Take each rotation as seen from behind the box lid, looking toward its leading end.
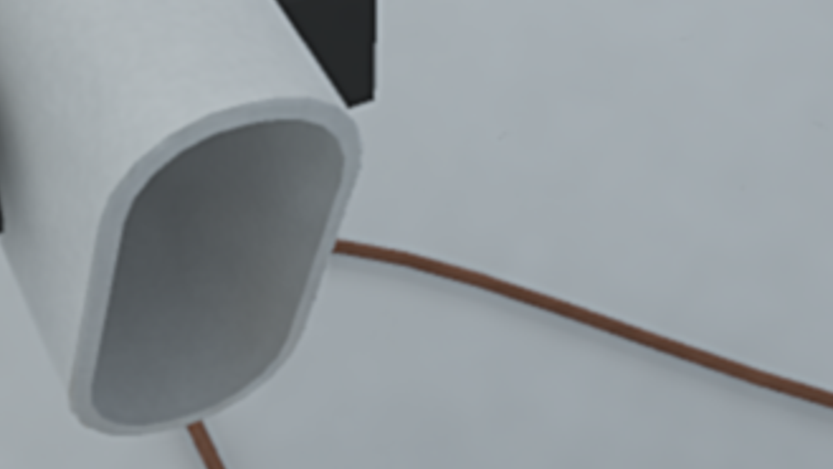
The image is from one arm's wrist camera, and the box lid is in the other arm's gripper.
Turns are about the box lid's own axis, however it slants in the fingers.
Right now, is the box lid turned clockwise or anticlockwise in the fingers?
Anticlockwise
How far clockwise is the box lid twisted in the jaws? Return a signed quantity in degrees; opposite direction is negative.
-10
